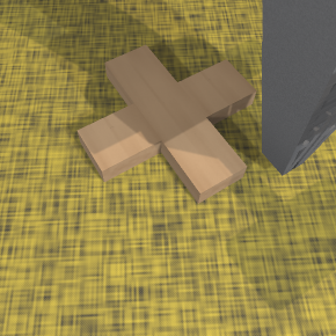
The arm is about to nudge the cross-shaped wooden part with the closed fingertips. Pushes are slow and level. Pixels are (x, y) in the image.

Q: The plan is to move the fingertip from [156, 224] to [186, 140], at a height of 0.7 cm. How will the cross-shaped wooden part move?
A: It slides, and turns counterclockwise by about 15° (seen from above).

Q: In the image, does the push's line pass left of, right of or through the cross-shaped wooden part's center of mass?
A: Right of it

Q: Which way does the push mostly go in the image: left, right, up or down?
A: up
